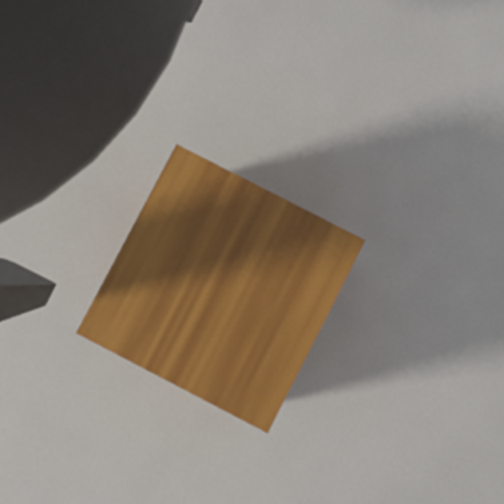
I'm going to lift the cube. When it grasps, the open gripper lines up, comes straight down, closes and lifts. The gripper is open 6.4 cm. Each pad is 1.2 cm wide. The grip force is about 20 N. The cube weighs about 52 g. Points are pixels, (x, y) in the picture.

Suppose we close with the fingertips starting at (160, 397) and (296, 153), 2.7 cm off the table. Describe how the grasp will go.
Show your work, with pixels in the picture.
Way in: clear.
The fingers overlap it by 1.7 cm from their tips.
Width at the pads: 4.4 cm
Once gripped, the pads press on it head-on.
Weight: about 52 g
Center of mass: (228, 288), 0.1 cm horizontally from the middle of where it's gripped
The pads can hold that.
Answer: It's held firmly, and lifts cleanly.
